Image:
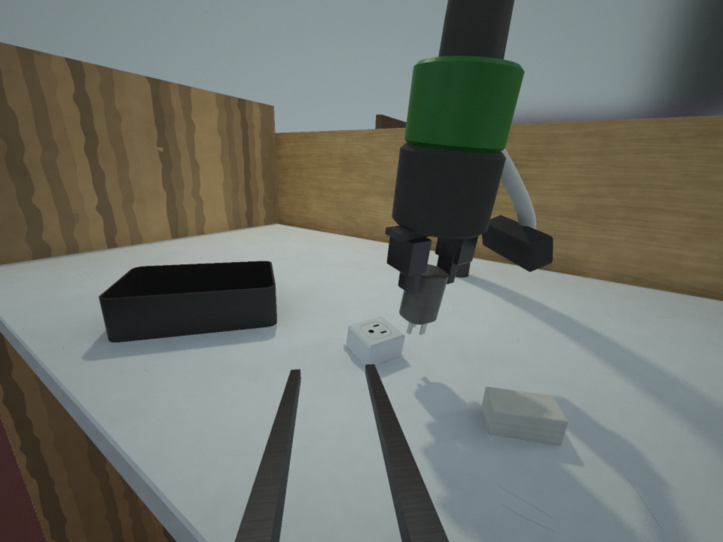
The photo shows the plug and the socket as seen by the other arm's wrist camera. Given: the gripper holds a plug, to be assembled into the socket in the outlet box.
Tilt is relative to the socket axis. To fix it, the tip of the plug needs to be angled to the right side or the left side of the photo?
It needs to be angled to the right side.
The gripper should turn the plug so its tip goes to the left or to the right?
So the tip goes to the right.
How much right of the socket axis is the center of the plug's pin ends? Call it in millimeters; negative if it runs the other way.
36.8
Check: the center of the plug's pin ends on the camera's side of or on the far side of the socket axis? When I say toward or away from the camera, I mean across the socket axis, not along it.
Camera's side
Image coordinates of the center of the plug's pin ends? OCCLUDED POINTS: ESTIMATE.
(413, 331)
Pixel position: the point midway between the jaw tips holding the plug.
(426, 285)
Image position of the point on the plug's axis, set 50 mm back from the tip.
(425, 285)
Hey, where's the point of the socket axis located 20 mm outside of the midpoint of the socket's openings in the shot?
(378, 313)
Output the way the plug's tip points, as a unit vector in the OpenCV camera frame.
[-0.15, 0.91, 0.38]
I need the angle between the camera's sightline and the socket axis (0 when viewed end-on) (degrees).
56°
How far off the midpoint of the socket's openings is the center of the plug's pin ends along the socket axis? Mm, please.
14.1 mm
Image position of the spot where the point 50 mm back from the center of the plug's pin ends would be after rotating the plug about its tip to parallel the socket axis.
(423, 285)
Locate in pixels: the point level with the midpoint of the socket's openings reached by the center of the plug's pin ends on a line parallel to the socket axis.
(410, 343)
